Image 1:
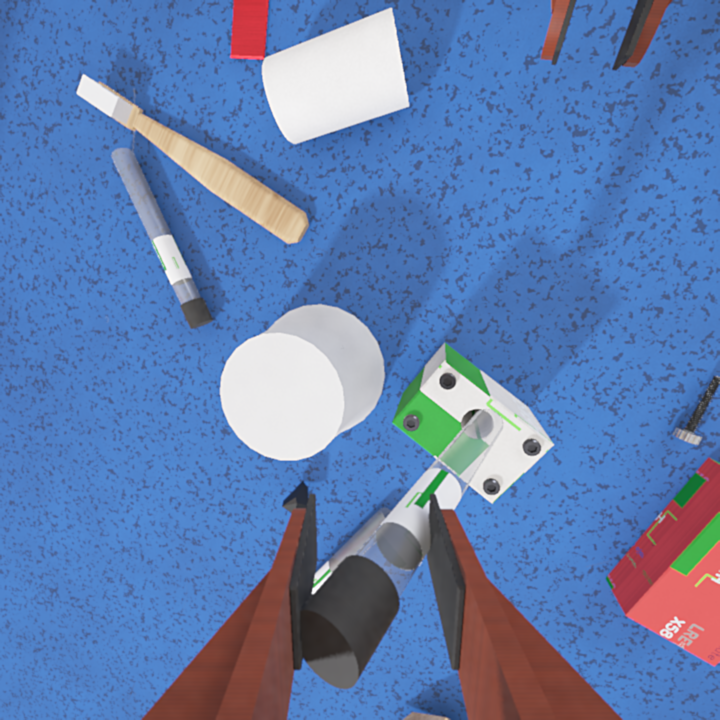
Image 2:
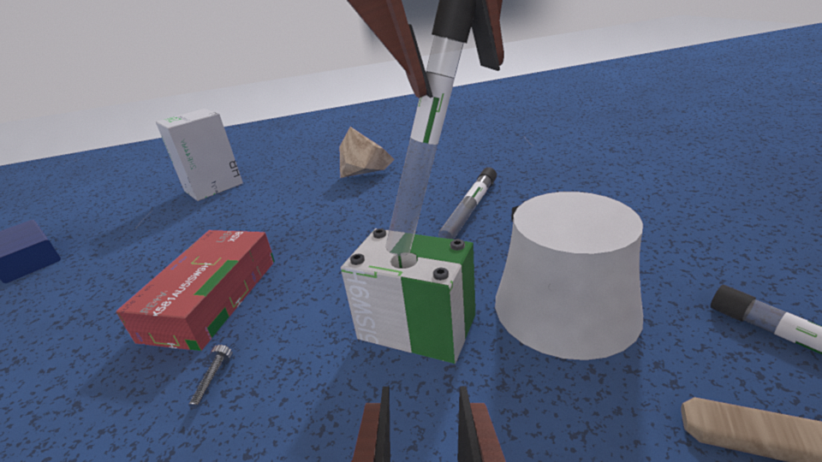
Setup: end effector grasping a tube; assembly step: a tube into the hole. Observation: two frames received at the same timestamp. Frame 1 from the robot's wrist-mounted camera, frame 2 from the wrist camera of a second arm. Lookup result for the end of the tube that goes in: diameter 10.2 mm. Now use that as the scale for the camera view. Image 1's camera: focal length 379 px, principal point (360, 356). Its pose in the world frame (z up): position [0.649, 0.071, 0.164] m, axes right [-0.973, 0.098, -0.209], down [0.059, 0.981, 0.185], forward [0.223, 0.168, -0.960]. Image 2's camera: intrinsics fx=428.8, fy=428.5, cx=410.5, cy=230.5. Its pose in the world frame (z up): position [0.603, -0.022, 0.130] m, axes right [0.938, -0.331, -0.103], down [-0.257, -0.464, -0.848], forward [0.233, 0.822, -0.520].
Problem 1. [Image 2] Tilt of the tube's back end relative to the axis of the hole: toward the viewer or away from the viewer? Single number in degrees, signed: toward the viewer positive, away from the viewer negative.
-6
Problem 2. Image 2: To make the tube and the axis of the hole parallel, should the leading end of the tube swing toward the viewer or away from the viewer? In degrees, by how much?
6° away
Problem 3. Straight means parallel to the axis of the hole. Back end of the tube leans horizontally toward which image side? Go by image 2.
Right
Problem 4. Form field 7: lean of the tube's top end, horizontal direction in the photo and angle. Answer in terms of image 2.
Right, 20°
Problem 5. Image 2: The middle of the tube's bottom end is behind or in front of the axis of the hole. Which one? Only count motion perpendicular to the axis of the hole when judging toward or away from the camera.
In front
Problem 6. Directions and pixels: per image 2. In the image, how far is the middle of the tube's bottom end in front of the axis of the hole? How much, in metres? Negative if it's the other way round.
+0.0045
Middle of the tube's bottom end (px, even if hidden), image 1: (488, 421)
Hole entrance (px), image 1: (477, 424)
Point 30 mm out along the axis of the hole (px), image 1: (486, 460)
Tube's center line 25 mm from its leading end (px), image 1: (466, 452)
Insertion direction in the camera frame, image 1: [0.21, -0.19, 0.96]
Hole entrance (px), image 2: (404, 259)
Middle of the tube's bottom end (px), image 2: (397, 250)
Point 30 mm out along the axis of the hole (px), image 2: (395, 197)
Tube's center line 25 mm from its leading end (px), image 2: (411, 193)
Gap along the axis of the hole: 0.0083 m
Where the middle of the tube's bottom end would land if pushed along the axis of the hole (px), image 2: (399, 266)
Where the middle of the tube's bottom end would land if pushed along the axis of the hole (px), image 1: (486, 413)
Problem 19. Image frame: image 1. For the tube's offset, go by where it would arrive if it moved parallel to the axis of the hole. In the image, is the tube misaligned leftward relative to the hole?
No
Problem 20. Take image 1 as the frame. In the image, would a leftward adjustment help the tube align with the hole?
Yes
